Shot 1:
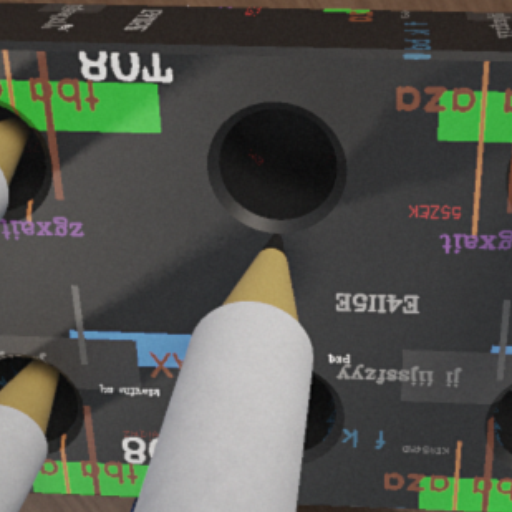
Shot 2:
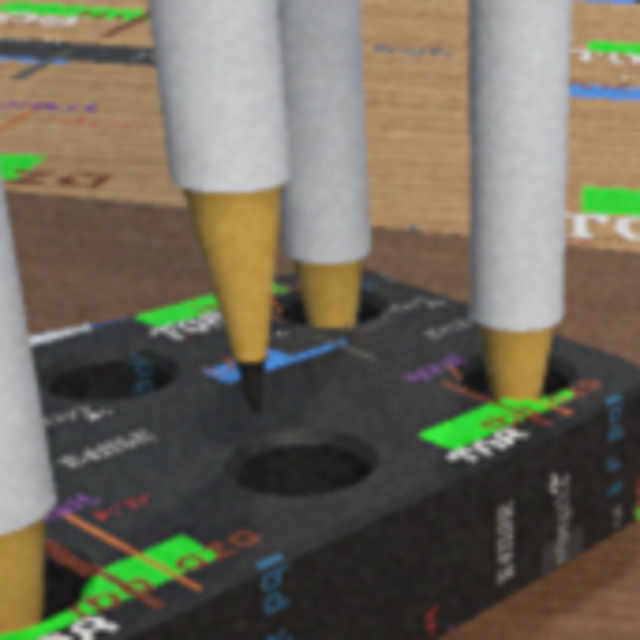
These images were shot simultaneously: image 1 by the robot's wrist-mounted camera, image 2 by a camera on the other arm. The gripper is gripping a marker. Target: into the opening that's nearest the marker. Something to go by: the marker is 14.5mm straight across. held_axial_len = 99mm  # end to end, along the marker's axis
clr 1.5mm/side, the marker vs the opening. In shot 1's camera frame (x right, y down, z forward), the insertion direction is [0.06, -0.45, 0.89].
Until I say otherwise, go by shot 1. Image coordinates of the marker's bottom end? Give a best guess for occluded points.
(276, 237)
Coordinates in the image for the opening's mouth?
(276, 169)
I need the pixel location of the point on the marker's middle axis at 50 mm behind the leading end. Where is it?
(231, 445)
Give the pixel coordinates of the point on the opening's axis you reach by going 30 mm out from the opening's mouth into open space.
(248, 260)
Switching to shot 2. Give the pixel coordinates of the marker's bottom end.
(256, 410)
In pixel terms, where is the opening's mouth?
(303, 461)
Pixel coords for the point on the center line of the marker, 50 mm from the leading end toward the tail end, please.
(216, 33)
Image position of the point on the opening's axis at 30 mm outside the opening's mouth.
(287, 249)
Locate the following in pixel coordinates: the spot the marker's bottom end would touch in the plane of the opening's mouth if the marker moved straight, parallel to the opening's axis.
(259, 443)
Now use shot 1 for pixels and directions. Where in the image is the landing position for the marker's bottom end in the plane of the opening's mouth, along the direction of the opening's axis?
(280, 223)
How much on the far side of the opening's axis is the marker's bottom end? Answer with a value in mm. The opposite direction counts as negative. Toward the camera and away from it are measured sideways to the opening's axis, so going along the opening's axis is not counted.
8
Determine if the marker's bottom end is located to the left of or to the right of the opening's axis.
right
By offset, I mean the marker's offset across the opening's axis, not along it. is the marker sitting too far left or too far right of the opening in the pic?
too far right
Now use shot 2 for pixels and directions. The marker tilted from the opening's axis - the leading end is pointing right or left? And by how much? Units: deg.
right, 1°
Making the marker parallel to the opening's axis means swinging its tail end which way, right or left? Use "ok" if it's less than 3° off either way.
ok
